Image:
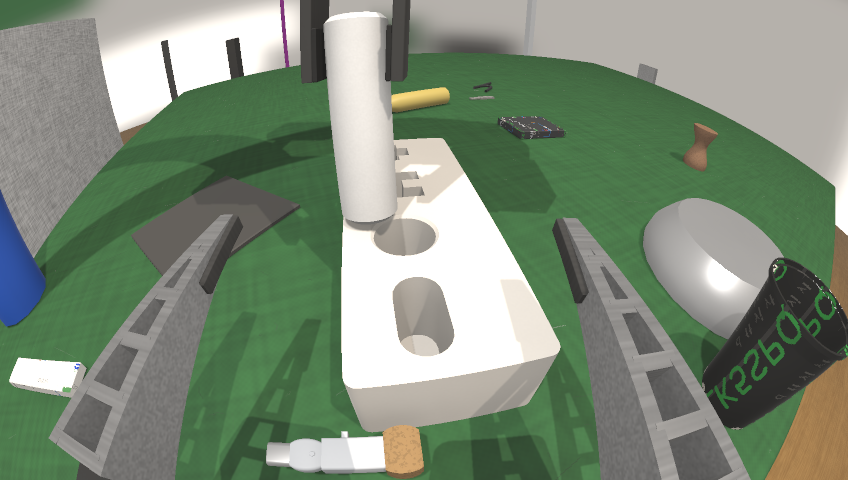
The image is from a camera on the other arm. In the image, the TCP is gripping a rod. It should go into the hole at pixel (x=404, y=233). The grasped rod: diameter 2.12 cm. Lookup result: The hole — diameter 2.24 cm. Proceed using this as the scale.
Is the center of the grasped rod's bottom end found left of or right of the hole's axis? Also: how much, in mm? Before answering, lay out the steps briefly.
Tip at (370, 214), hole at (404, 233)
Gap along the axis ≈ 1.5 mm
Pushed straight in, it lands at (370, 217)
Its miss has a component of 33.0 px left
Scale that way ≈ 2.7 px/mm
Offset = 33.0 / 2.7 = 12.2 mm
Final answer: Left, 12.2 mm

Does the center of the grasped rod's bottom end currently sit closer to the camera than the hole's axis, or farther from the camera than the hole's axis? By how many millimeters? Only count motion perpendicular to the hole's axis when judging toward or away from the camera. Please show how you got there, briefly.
Tip at (370, 214), hole at (404, 233)
Gap along the axis ≈ 1.5 mm
Pushed straight in, it lands at (370, 217)
Its miss has a component of 18.2 px farther from the camera
Scale that way ≈ 1.56 px/mm
Offset = 18.2 / 1.56 = 11.7 mm
Final answer: Farther, 11.7 mm

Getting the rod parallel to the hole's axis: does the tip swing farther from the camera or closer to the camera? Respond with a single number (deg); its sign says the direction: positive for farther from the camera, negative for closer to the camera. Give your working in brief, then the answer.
If it were straight, the rod would be seen about 57° from end-on
It's seen about 65° from end-on
Its top leans 65 - 57 = 8° farther from the camera, so its tip points closer to the camera
Final answer: 8

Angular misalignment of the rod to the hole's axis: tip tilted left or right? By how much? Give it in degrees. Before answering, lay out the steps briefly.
Tip at (370, 214)
50 mm back along its center line: (358, 79)
If it were straight, that would be at (360, 82)
The difference has a component of 2.9 px left
At about 3.09 px/mm, that's 2.9 / 3.09 = 0.9 mm
Its top leans asin(0.9 / 50) = 1° that way, so its tip points right
Final answer: Right, 1°

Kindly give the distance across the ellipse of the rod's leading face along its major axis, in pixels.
45 px

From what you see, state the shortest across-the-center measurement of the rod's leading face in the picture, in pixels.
19 px

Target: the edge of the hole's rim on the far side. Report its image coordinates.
(402, 216)

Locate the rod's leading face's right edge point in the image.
(392, 212)

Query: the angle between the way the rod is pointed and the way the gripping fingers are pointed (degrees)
5°

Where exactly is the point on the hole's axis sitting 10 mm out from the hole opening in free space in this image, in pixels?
(404, 209)

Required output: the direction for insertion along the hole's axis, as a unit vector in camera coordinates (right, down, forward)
[-0.01, 0.79, 0.62]

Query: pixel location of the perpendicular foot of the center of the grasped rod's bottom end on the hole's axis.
(404, 230)
